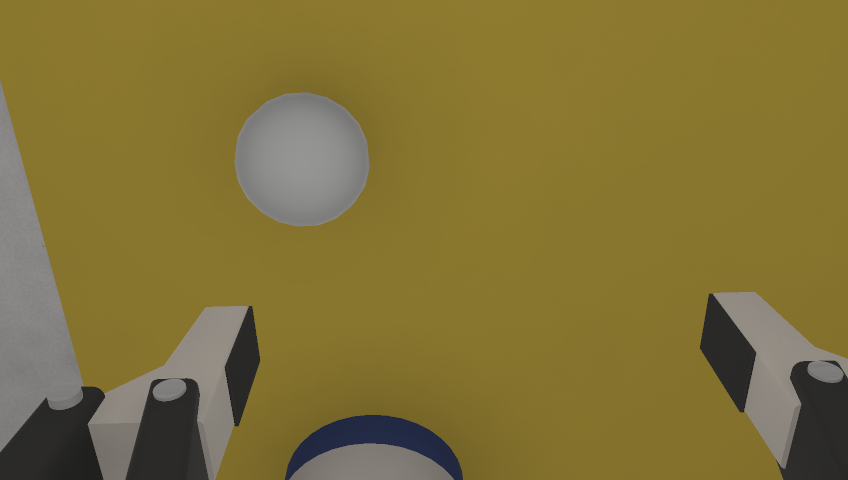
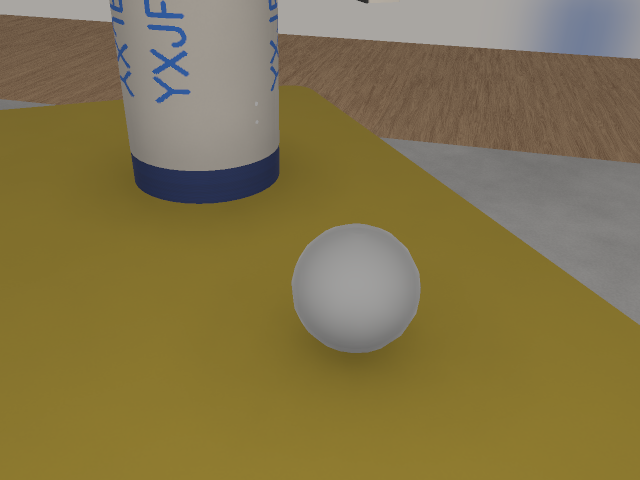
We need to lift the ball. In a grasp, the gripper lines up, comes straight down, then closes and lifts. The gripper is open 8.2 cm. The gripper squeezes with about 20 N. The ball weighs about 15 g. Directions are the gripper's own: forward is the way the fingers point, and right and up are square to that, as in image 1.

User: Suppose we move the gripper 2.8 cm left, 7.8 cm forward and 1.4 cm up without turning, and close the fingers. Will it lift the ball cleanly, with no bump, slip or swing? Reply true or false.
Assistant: true

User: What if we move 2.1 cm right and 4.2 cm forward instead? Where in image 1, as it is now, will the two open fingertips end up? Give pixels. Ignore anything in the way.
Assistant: (381, 234) and (728, 224)

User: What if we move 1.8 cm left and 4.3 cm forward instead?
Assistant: (215, 235) and (561, 226)

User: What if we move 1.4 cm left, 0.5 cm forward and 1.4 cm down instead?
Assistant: (200, 379) and (616, 368)

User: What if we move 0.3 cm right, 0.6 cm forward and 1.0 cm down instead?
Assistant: (282, 361) and (699, 349)
